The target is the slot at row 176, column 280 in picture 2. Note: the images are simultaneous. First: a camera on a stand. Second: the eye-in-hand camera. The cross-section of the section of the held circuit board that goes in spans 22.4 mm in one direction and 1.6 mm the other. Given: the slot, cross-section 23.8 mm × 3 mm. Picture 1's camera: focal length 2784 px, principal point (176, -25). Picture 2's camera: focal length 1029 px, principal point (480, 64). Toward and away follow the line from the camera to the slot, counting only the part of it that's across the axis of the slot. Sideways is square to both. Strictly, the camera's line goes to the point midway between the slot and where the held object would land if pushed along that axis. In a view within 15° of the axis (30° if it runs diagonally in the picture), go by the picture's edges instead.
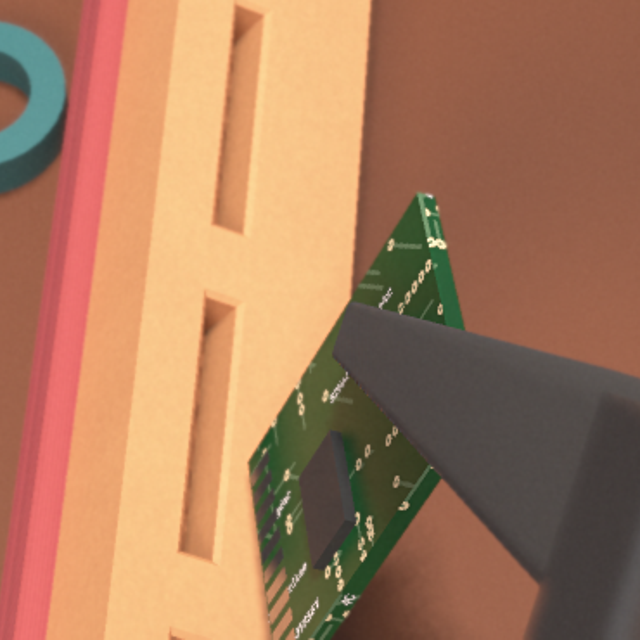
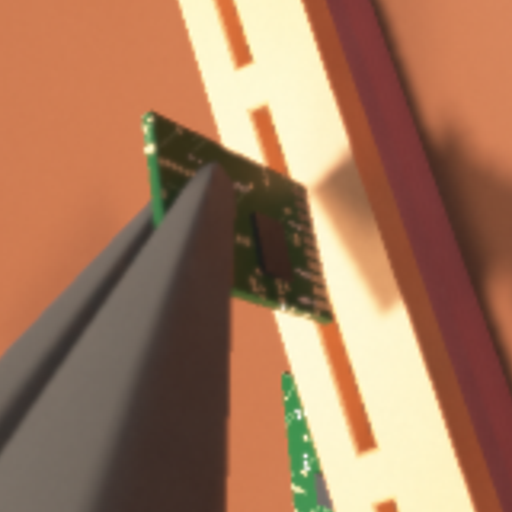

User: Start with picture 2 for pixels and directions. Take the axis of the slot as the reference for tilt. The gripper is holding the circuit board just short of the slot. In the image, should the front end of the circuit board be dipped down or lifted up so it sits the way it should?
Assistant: up

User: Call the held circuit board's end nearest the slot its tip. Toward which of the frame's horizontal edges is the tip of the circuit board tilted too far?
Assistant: Toward the bottom edge

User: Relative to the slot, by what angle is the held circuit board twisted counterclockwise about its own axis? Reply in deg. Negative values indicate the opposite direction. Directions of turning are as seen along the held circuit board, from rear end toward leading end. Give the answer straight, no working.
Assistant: 3

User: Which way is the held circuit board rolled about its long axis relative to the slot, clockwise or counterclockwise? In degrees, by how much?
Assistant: counterclockwise, 3°
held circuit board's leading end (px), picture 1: (270, 572)
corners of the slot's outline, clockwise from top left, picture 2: (249, 110), (266, 102), (311, 245), (294, 252)
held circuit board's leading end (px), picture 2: (316, 252)
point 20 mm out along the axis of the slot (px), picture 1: (333, 334)
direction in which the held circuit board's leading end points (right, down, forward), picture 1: [-0.38, 0.73, 0.57]
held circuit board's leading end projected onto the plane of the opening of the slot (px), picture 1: (239, 591)
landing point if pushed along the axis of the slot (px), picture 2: (330, 252)

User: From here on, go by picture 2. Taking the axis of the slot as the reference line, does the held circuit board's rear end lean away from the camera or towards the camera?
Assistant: away

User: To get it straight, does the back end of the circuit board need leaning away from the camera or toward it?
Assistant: Toward the camera
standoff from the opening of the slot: 5.0 mm
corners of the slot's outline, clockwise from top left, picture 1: (209, 294), (239, 305), (215, 559), (183, 549)
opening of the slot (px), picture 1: (212, 423)
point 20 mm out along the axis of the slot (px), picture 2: (213, 169)

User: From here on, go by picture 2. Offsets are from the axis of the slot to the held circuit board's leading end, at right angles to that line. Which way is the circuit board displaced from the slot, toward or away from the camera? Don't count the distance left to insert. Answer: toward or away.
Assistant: toward

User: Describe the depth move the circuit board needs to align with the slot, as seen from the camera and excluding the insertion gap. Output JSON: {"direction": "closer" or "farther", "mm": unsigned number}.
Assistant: {"direction": "farther", "mm": 9.2}
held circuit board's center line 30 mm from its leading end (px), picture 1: (431, 327)
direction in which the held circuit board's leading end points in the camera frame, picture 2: [0.46, 0.38, 0.80]
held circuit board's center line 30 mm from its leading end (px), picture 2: (173, 196)
